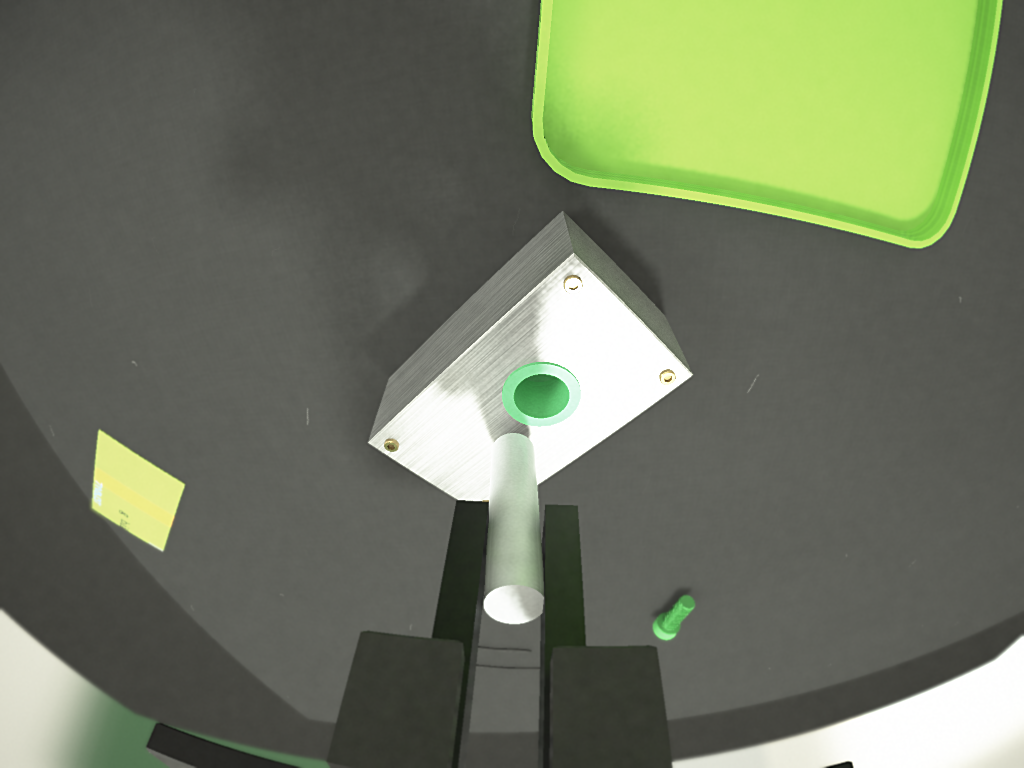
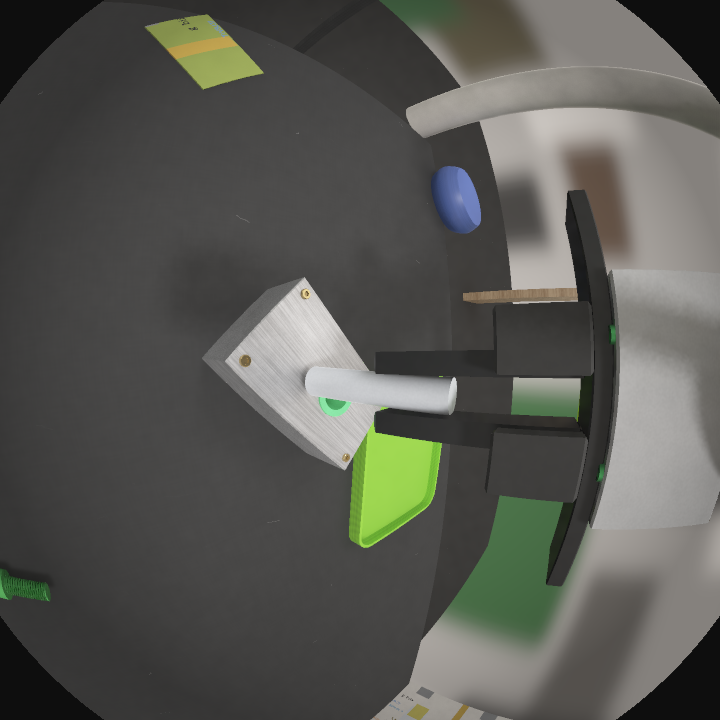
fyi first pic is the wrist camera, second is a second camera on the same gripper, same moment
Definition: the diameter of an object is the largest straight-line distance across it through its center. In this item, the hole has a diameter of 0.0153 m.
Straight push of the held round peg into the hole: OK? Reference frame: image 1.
No. Tilt the held round peg's back end 11° further from the camera, pivoting on its tip. Shift the held round peg 8 mm to the right and 16 mm nearer to the camera. Then slide it straight in.
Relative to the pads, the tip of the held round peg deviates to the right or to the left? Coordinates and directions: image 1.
Left
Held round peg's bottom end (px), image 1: (513, 451)
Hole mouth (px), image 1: (541, 396)
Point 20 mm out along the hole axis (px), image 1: (544, 447)
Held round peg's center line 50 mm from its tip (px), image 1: (514, 580)
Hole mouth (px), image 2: (337, 394)
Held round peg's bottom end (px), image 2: (315, 381)
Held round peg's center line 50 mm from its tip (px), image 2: (432, 394)
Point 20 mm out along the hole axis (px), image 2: (369, 400)
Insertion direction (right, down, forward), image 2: [-0.74, -0.04, 0.67]
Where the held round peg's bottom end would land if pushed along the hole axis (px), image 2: (309, 380)
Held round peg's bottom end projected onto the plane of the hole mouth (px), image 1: (513, 441)
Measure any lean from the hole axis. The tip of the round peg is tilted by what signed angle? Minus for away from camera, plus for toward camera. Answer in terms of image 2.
+11°
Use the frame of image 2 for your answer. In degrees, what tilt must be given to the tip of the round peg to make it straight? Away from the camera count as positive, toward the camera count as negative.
+11°
